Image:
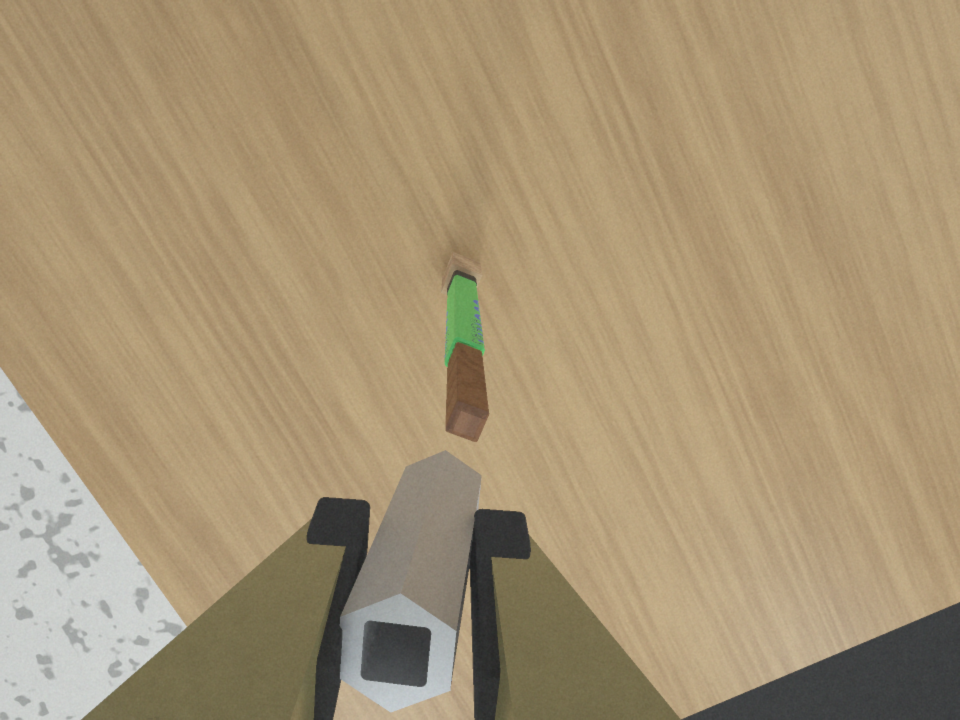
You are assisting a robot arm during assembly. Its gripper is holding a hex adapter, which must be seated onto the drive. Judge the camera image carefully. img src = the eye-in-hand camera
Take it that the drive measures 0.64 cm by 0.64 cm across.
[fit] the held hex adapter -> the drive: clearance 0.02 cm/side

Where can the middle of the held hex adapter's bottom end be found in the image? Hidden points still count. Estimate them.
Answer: (441, 490)
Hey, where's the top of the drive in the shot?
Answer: (467, 424)
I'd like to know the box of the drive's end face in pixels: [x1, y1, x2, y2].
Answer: [448, 406, 486, 441]
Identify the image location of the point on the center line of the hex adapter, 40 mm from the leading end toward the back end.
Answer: (400, 637)
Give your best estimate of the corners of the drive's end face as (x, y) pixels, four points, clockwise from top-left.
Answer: (459, 406), (486, 416), (475, 441), (448, 432)
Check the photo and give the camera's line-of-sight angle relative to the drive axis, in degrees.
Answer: 21.5°
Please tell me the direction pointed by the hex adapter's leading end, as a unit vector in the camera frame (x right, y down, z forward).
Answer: [0.06, -0.22, 0.97]
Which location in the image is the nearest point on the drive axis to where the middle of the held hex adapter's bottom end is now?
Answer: (469, 478)
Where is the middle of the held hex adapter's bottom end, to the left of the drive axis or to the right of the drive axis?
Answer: Left
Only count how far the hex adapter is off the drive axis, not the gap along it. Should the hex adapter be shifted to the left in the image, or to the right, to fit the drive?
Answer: It should be shifted to the right.
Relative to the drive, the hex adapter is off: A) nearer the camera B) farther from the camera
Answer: B
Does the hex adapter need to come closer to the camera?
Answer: Yes.
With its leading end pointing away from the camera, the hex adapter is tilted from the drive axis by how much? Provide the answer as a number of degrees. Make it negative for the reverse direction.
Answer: 4.2
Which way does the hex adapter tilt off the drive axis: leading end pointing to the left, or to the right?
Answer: Right
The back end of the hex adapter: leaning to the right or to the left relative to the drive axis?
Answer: Left
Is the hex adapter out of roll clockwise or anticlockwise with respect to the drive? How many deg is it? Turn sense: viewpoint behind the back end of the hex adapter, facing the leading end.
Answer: Anticlockwise, 16.4°
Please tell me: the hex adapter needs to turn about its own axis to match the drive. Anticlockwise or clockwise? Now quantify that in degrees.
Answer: Clockwise, 16.4°
